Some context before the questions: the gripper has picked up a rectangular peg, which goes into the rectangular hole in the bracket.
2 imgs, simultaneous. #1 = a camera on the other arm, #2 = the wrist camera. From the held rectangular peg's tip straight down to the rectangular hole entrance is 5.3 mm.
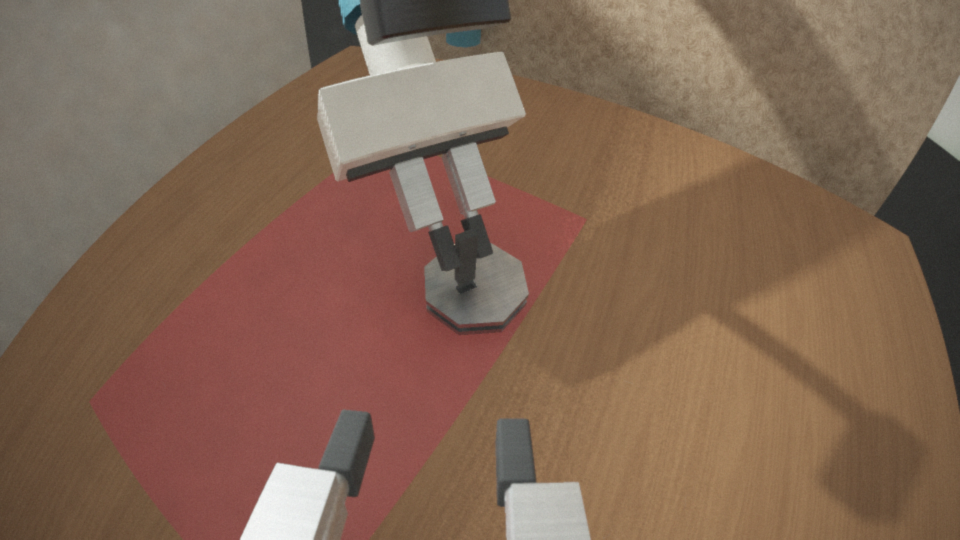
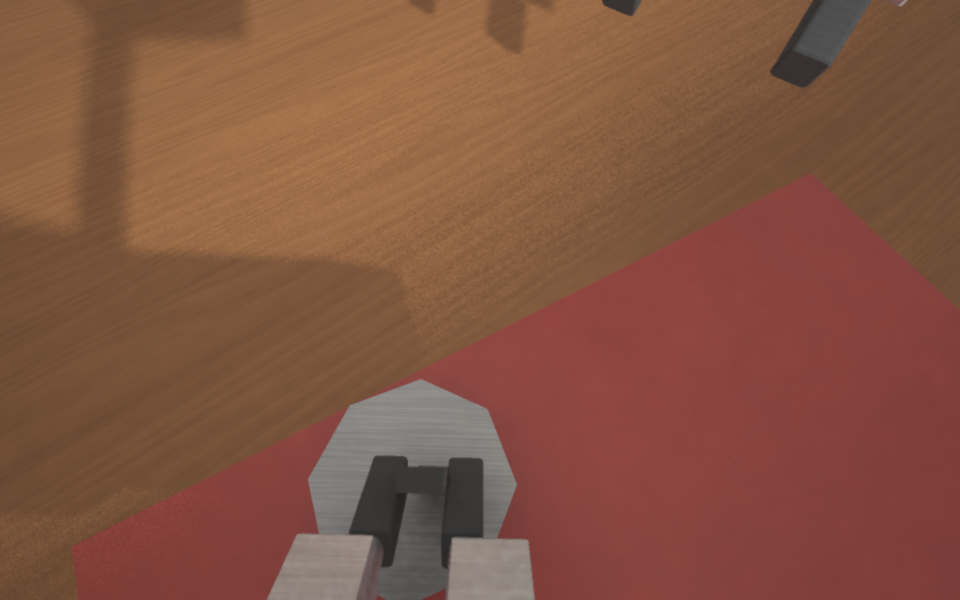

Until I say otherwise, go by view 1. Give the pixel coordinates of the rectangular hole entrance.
[466, 286]
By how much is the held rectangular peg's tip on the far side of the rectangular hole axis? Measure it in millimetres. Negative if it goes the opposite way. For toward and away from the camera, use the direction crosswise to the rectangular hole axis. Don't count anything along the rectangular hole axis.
2.5
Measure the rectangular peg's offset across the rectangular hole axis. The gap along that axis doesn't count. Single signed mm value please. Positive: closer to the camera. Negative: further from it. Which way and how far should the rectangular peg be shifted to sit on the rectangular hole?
2.5
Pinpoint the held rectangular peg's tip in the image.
[464, 278]
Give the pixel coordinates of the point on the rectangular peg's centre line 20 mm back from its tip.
[465, 260]
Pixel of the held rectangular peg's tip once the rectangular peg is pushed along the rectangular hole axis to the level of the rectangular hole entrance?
[464, 283]
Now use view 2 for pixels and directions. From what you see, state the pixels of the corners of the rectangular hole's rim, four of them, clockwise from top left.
[418, 466], [454, 467], [453, 488], [416, 487]
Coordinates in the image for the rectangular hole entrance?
[435, 477]
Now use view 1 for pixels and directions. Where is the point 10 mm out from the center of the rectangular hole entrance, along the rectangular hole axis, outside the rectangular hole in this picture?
[466, 277]
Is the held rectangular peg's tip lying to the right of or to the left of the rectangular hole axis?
left
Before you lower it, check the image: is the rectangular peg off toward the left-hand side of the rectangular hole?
Yes
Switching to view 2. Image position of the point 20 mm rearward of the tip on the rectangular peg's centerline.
[428, 482]
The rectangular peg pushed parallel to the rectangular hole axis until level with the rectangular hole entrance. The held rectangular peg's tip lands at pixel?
[434, 485]
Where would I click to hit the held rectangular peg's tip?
[433, 484]
